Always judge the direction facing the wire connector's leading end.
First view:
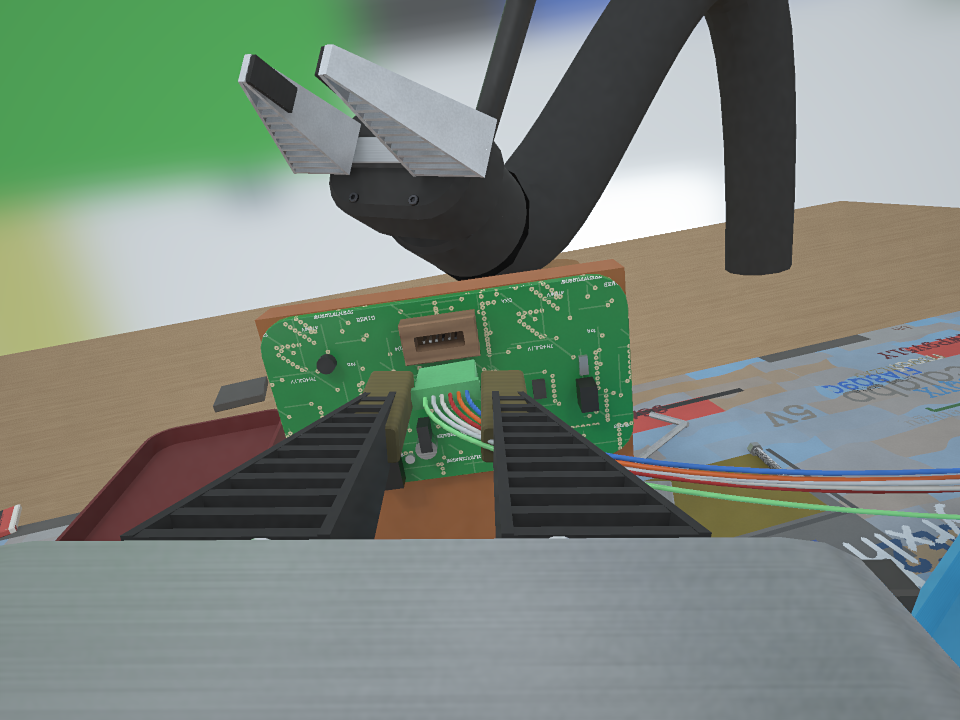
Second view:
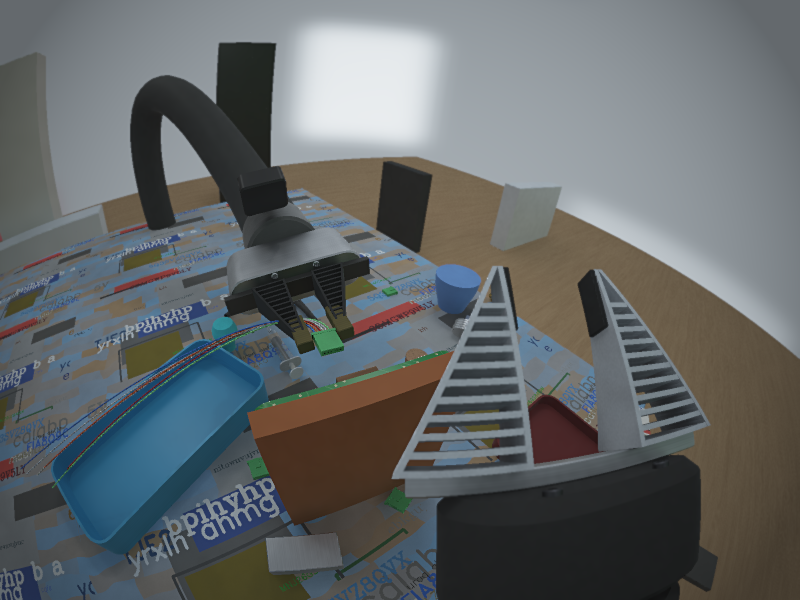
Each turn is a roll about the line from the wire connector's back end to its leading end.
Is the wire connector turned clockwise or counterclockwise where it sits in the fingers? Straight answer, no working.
clockwise
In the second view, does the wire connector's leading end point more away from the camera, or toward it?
toward
